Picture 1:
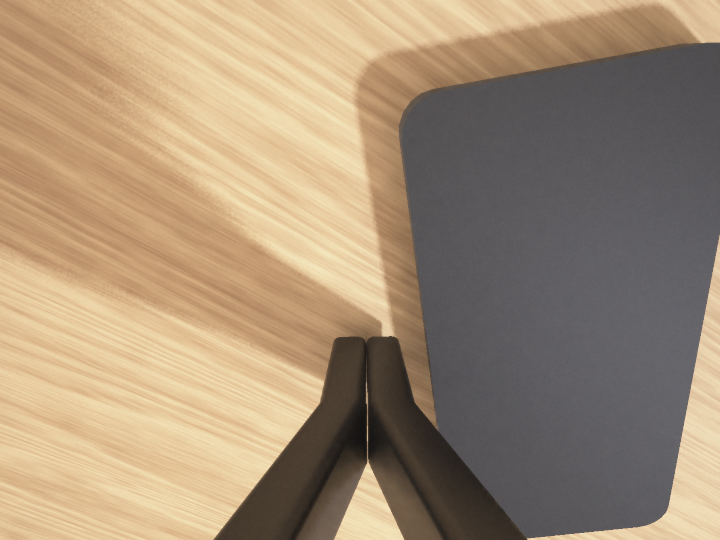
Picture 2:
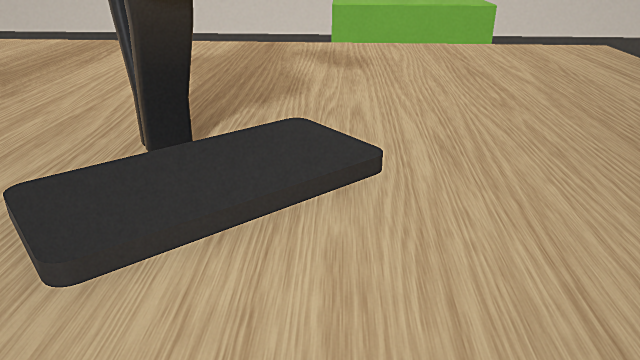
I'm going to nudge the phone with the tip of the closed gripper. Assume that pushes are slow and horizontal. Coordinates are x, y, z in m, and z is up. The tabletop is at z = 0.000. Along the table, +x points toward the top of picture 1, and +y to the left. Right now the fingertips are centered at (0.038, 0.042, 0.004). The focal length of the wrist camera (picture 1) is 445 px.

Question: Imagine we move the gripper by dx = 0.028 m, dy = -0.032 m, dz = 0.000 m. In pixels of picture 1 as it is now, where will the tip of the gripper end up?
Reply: (482, 288)

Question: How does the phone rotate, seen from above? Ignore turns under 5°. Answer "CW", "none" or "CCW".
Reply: CW
